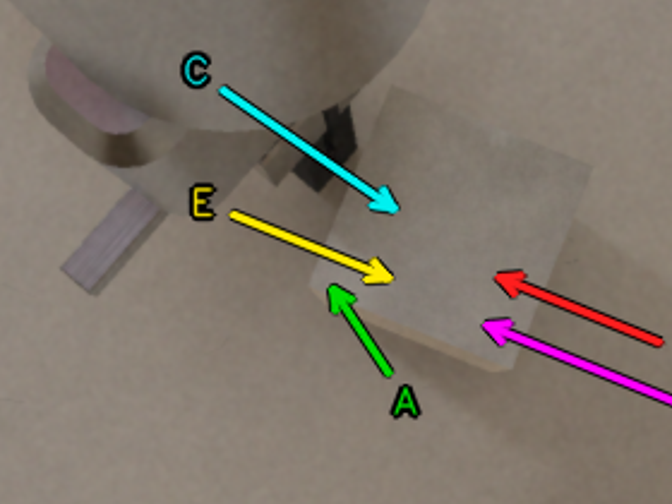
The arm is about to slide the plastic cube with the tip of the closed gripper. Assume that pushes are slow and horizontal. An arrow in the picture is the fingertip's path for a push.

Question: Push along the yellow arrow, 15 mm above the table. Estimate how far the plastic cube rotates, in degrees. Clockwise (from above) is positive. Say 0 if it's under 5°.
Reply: -16
